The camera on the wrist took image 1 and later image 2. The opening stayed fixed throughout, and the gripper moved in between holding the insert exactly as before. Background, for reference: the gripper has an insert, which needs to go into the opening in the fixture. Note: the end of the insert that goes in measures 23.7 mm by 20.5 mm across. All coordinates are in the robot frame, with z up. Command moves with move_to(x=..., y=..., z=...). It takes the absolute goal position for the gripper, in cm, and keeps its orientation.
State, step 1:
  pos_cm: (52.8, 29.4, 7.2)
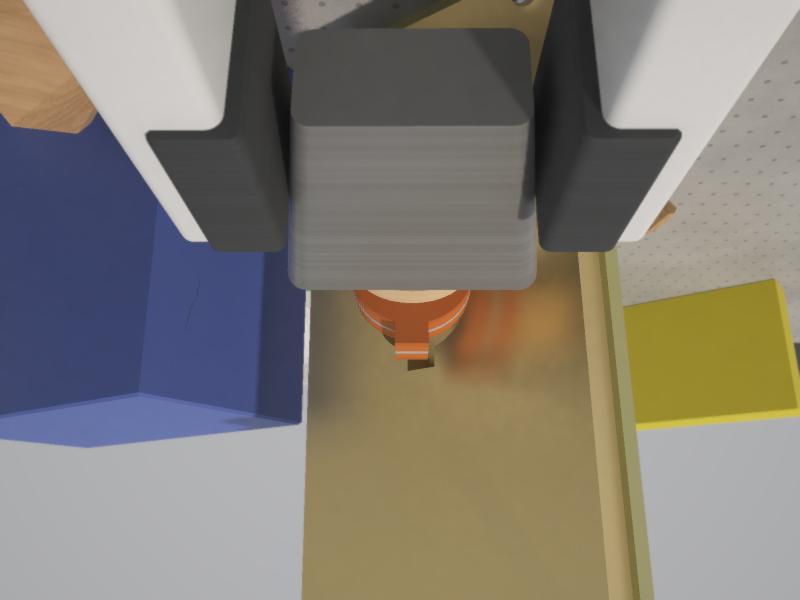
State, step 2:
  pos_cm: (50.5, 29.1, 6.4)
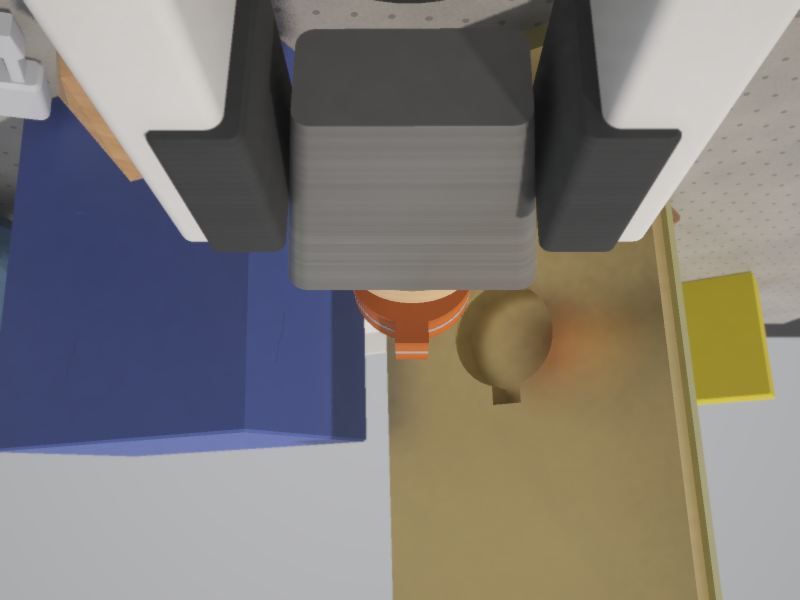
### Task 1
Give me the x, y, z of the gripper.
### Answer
(50.5, 29.1, 6.4)
